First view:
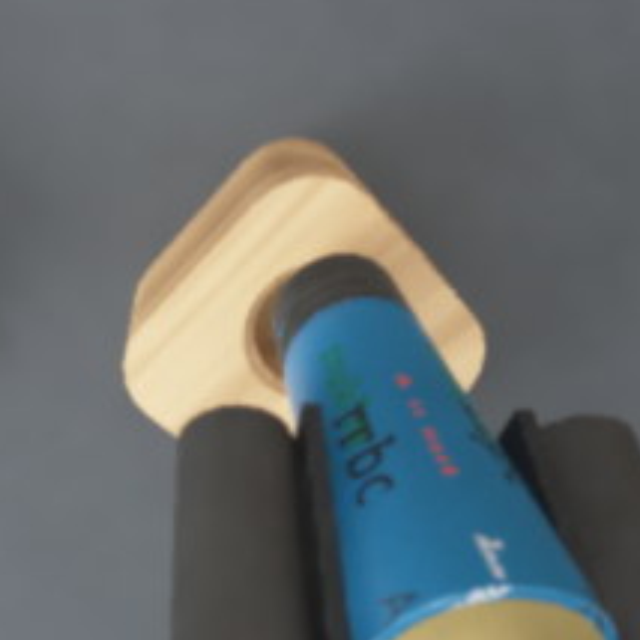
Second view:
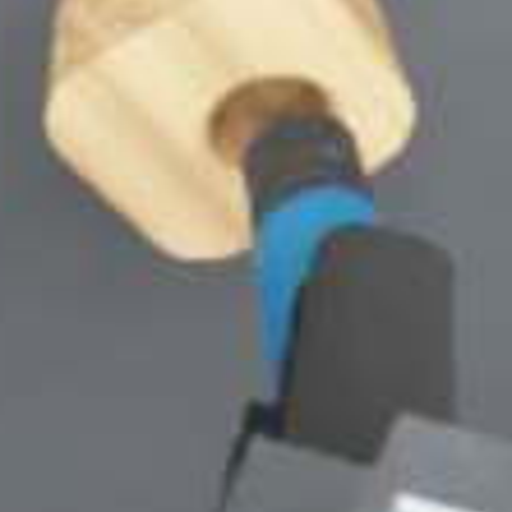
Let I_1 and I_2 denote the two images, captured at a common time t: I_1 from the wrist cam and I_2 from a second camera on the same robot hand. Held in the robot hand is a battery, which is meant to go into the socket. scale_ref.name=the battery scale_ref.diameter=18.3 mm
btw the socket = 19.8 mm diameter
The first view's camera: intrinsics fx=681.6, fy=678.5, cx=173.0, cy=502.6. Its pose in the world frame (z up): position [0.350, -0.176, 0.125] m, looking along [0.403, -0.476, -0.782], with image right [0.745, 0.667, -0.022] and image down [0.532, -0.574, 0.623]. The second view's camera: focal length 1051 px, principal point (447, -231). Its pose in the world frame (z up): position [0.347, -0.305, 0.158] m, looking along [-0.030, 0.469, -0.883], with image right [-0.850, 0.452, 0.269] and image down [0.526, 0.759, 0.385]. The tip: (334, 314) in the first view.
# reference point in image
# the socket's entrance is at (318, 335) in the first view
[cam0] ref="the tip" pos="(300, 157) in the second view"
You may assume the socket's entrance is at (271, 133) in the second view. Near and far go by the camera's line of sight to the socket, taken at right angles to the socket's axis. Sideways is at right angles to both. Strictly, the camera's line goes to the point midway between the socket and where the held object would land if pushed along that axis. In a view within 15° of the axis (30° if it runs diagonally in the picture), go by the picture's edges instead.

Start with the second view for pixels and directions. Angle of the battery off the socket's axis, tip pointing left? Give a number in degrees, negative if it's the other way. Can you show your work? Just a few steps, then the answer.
Tip at (300, 157)
10 mm back along its center line: (310, 204)
If it were straight, that would be at (310, 204)
The difference has a component of 0.0 px left
At about 6.87 px/mm, that's 0.0 / 6.87 = 0.0 mm
Its tail end leans asin(0.0 / 10) = 0° that way
So: 0

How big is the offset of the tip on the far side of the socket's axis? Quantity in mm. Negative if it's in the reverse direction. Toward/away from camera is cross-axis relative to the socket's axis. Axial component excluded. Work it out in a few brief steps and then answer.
The second view: tip at (300, 157), socket at (271, 133)
The first view: tip at (334, 314), socket at (318, 335)
Let g be the gap along the axis, d the offset away from the second view's camera, and s the offset to the right in the second view
s ≈ 3.8 mm
In the second view it looks 4.5 mm out along the axis: 0.67 g + 0.74 d - 0.01 s = 4.5
In the first view it looks 3.1 mm across the axis (right is positive): 1.0 d - 0.01 s = 3.1
Solving: g = 3.3 mm, d = 3.1 mm
So: 3.1

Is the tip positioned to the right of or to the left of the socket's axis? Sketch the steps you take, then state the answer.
Tip at (300, 157), socket at (271, 133)
Gap along the axis ≈ 3.3 mm
Pushed straight in, it lands at (297, 142)
Its miss has a component of 24.4 px right
Scale that way ≈ 6.44 px/mm
Offset = 24.4 / 6.44 = 3.8 mm
So: Right
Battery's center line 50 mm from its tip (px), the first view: (426, 541)
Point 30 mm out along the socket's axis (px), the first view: (355, 441)
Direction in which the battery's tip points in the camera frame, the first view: [0.02, -0.62, 0.78]
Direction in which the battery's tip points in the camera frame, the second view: [-0.27, -0.39, 0.88]
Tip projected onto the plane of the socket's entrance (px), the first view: (331, 305)
